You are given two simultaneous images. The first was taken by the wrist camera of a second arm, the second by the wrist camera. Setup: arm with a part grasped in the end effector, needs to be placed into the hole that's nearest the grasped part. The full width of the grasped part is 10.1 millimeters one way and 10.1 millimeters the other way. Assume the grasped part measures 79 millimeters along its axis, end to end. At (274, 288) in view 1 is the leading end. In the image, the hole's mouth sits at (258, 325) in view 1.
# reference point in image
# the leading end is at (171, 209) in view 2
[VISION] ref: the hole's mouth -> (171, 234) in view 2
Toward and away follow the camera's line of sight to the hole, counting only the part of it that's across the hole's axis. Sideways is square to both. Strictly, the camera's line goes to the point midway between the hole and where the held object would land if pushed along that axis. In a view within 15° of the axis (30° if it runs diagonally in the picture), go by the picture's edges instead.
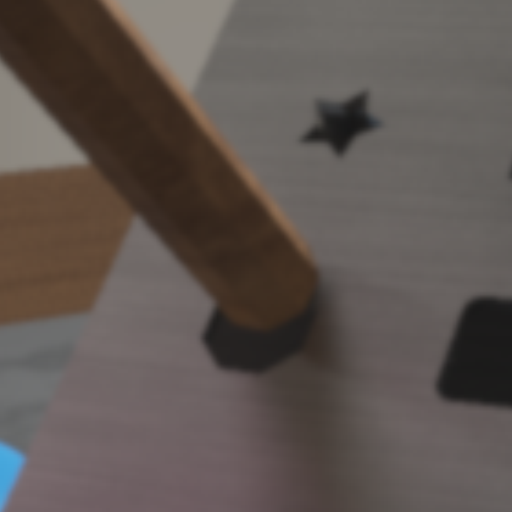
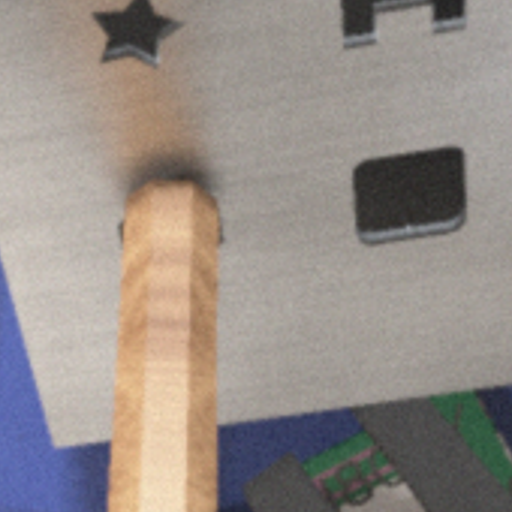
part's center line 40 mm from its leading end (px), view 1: (74, 49)
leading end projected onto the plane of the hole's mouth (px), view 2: (171, 205)
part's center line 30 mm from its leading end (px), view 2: (164, 426)

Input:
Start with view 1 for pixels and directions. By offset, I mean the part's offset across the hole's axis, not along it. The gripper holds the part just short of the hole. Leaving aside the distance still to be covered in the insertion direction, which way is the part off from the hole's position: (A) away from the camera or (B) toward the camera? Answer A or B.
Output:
A

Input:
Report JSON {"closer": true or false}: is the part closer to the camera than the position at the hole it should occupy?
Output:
{"closer": false}
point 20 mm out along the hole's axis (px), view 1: (191, 201)

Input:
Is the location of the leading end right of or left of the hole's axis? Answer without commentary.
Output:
right

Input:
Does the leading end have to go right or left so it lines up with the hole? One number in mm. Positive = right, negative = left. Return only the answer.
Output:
-3.2
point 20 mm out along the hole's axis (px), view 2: (183, 356)

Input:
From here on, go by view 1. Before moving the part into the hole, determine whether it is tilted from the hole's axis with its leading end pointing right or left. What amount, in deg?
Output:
right, 8 deg
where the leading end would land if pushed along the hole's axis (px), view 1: (276, 292)
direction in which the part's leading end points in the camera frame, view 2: [0.07, -0.80, 0.60]
